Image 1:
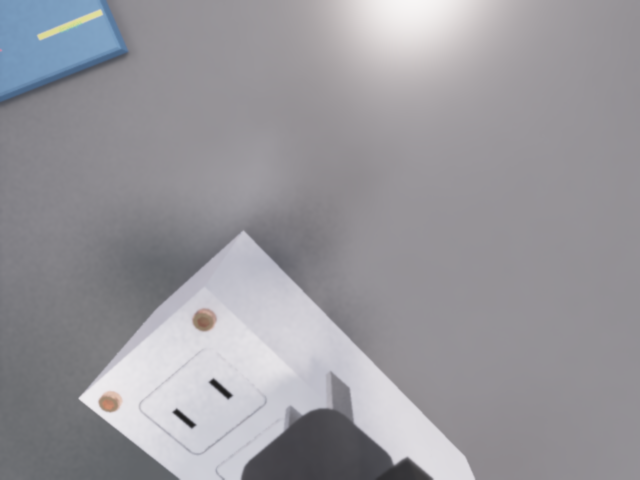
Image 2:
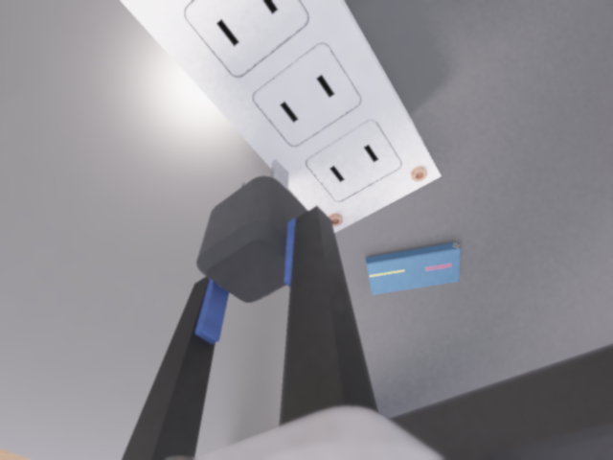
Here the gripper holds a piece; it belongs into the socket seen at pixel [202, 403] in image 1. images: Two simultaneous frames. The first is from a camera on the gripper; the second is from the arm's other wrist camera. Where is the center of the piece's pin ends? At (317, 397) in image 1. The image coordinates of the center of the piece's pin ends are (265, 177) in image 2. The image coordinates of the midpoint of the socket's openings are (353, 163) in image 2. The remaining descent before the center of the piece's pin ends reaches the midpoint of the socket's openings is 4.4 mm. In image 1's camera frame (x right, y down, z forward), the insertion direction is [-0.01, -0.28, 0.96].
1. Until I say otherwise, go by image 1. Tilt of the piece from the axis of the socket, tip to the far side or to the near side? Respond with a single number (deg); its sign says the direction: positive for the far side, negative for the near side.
0

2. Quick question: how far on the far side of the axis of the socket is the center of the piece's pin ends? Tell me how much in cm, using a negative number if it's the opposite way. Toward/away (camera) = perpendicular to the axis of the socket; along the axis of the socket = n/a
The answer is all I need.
-1.11

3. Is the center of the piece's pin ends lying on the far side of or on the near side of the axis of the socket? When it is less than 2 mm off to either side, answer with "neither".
near side

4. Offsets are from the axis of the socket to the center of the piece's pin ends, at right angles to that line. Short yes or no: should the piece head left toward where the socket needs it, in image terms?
Yes

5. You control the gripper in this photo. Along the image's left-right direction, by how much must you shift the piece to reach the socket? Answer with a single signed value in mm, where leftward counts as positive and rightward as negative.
+25.9 mm
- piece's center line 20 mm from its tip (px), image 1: (317, 470)
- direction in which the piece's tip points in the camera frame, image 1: [0.00, -0.28, 0.96]
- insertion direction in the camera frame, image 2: [-0.01, -0.64, 0.77]
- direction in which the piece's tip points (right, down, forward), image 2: [-0.01, -0.64, 0.76]
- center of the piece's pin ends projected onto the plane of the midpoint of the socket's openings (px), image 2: (266, 170)
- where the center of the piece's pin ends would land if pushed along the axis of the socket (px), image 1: (317, 385)
